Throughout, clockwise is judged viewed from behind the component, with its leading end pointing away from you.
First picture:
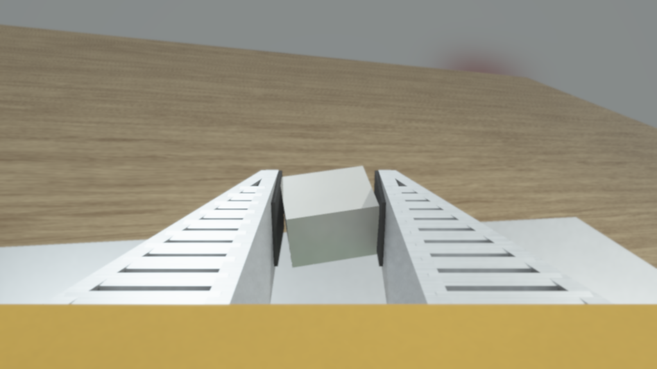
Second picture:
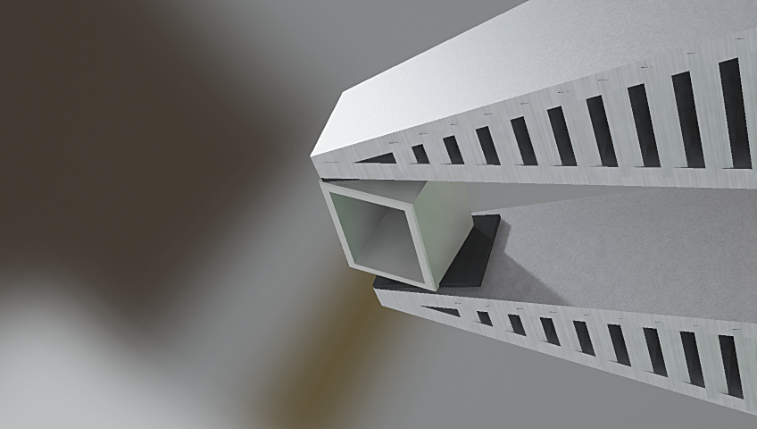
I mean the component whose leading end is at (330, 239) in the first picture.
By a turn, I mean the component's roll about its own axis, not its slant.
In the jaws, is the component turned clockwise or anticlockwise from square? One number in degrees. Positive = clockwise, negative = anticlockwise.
-10
